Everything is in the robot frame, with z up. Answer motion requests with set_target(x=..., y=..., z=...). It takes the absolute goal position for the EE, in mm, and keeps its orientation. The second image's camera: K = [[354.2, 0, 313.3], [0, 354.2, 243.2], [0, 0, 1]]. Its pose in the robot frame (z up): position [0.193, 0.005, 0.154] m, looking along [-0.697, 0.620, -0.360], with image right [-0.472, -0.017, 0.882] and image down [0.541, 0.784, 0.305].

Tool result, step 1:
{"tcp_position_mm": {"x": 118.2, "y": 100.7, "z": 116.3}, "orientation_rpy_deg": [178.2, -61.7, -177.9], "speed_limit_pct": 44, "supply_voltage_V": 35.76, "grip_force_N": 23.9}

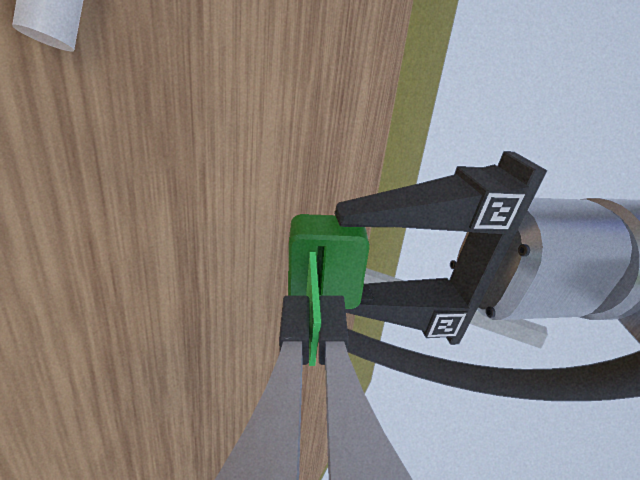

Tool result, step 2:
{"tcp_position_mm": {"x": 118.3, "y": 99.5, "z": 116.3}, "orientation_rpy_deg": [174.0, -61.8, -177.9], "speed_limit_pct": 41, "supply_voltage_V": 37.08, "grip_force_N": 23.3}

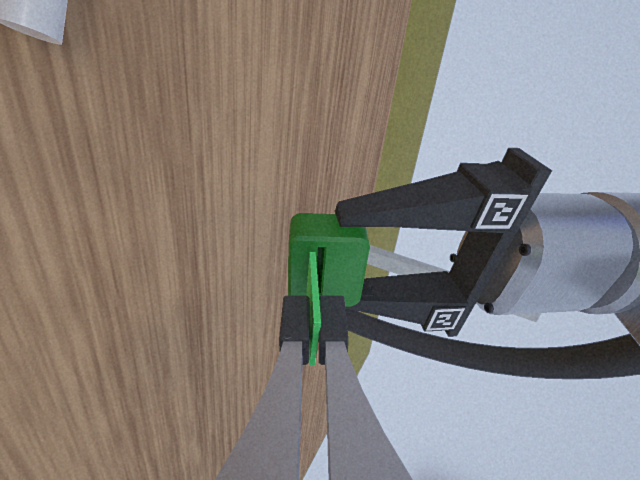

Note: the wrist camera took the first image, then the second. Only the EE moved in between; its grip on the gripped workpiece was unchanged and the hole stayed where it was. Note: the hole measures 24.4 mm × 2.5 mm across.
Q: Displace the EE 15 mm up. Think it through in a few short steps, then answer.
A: Now at {"x": 118.3, "y": 99.5, "z": 116.3}
Move by {"x": 0.0, "y": 0.0, "z": 15.0}
x: 118.3 + 0.0 = 118.3
y: 99.5 + 0.0 = 99.5
z: 116.3 + 15.0 = 131.3
Answer: set_target(x=118.3, y=99.5, z=131.3)
